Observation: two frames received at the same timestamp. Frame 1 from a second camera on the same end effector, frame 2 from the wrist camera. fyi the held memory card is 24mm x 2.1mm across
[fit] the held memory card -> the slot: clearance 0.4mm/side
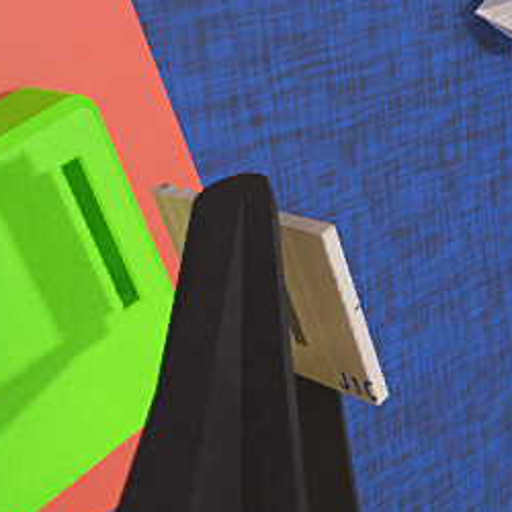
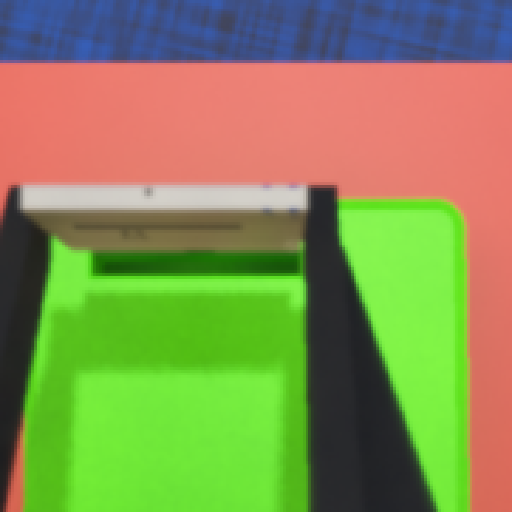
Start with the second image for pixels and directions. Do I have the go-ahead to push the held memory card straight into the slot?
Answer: Yes. It's lined up and straight, so push it straight in.
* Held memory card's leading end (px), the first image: (187, 263)
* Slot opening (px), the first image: (104, 236)
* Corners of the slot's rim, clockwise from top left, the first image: (62, 167), (79, 157), (142, 299), (127, 310)
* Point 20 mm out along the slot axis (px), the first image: (186, 263)
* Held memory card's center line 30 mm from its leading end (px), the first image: (345, 315)
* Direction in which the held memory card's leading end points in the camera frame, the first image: [-0.67, -0.19, 0.72]
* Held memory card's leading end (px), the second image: (186, 242)
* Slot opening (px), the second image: (196, 262)
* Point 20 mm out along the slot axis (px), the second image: (186, 242)
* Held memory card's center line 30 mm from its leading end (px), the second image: (165, 201)
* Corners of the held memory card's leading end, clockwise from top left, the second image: (72, 232), (300, 232), (300, 252), (72, 252)
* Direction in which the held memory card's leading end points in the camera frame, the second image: [0.00, 0.11, 0.99]
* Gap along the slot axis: 20 mm
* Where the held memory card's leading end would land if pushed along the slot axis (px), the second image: (196, 262)
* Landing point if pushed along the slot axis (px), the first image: (104, 236)
